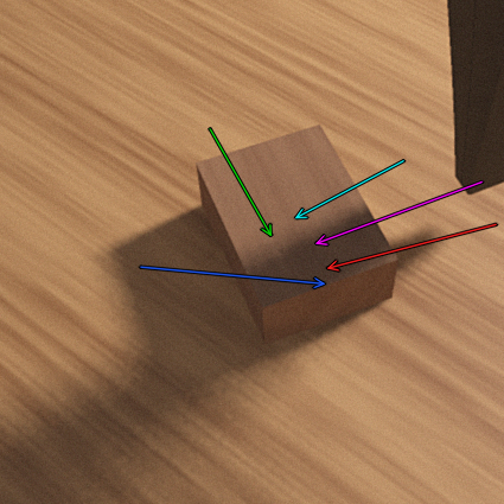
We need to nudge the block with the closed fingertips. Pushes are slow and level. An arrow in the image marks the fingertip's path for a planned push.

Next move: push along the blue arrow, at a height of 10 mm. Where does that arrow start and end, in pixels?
From (140, 267) to (323, 283)

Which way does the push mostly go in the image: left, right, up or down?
right

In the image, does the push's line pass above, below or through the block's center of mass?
Below it

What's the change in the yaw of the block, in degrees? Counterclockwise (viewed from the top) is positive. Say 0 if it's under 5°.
42
